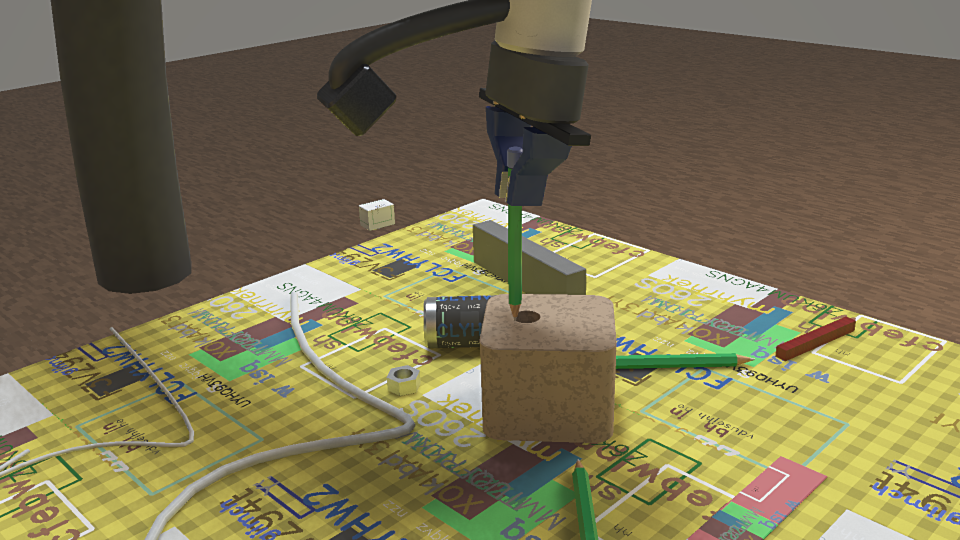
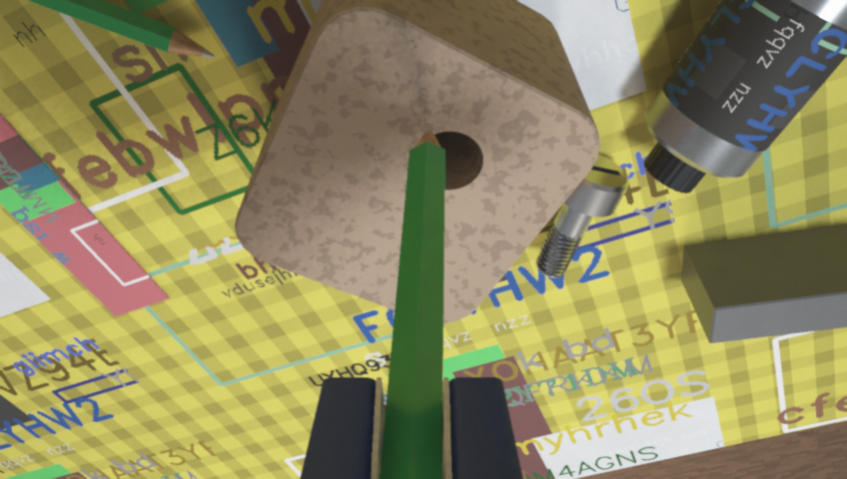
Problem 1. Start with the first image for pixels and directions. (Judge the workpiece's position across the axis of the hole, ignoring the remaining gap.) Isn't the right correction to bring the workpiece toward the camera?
No
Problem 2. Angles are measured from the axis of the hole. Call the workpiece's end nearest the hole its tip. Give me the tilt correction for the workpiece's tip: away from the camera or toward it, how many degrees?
Toward the camera, 2°
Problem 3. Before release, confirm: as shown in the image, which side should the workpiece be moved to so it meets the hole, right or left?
Right
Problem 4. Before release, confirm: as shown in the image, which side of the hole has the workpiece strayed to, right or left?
Left
